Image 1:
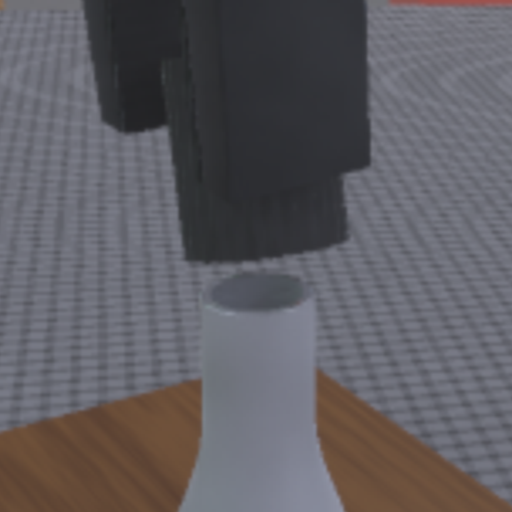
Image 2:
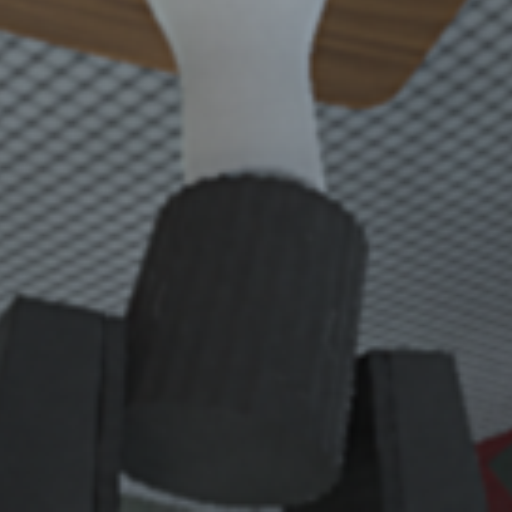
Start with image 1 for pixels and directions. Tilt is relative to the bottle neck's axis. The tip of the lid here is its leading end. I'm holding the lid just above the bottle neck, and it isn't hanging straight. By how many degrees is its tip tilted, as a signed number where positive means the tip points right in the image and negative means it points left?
6°

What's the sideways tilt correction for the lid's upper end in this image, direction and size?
Right, 6°

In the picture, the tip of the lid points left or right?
right

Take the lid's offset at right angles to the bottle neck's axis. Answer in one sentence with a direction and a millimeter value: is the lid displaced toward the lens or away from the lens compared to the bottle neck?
It is displaced 1.5 mm away from the lens.

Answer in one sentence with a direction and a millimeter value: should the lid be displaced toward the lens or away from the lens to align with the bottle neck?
It should be displaced 1.5 mm toward the lens.

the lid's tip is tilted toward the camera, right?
yes

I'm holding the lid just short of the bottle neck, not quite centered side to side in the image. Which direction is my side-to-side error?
Rightward.

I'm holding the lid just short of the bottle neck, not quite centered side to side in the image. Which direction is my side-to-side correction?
Leftward.
